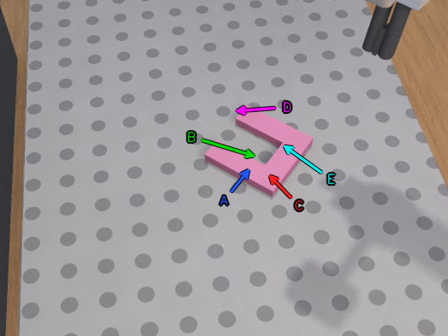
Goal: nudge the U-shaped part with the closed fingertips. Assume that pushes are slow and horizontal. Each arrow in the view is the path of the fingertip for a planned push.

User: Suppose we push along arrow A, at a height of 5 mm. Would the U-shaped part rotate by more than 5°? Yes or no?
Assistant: No
